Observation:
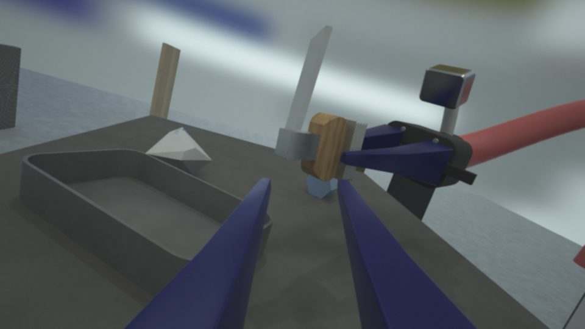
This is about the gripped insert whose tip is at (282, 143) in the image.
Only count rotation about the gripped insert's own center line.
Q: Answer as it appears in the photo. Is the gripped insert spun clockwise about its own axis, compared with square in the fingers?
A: No
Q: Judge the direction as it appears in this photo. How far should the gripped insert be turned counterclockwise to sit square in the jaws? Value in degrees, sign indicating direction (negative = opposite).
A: -7
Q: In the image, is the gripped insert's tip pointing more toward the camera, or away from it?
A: Toward
